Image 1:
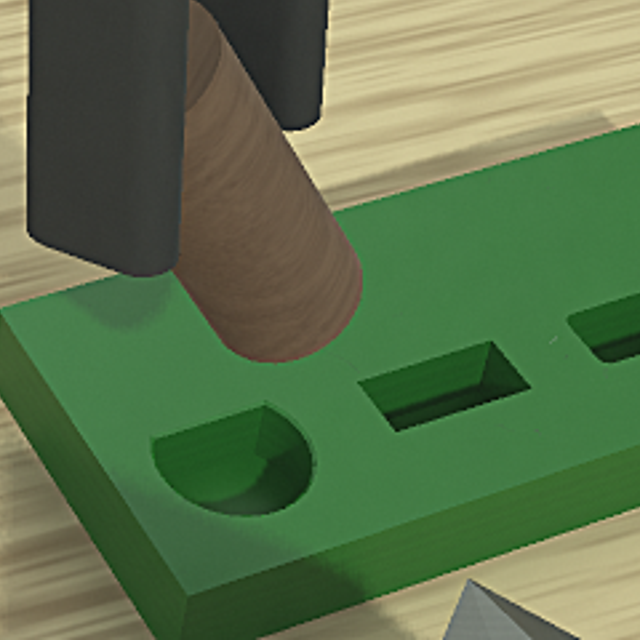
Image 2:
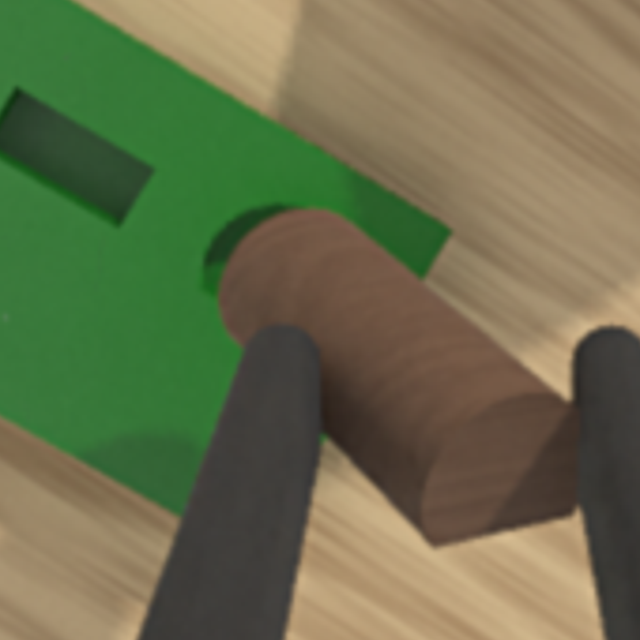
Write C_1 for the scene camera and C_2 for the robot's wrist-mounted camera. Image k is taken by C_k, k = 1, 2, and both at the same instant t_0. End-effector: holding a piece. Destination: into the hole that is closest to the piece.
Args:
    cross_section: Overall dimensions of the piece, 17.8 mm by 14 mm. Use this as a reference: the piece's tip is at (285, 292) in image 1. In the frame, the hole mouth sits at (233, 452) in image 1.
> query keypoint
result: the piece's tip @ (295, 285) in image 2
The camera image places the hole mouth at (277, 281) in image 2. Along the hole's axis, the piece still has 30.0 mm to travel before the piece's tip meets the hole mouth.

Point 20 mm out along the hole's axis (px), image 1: (257, 333)
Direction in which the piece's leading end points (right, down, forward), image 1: [0.44, 0.58, 0.69]
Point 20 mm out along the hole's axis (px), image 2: (276, 301)
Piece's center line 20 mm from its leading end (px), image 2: (381, 364)
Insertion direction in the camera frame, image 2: [-0.12, -0.06, 0.99]
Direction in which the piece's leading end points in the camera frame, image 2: [-0.51, -0.34, 0.79]
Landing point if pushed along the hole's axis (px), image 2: (293, 256)
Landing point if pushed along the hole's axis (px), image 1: (247, 474)

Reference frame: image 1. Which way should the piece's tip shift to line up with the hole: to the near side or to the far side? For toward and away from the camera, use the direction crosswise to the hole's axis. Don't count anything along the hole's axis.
Far side

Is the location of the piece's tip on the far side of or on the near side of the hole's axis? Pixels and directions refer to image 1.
Near side

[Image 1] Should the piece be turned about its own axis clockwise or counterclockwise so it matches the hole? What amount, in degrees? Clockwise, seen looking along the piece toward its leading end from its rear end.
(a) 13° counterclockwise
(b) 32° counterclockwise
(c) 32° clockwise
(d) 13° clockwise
c

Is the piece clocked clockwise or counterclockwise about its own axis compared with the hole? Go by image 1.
Counterclockwise

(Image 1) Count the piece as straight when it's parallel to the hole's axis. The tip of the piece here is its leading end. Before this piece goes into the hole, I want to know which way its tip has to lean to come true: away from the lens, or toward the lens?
Toward the lens
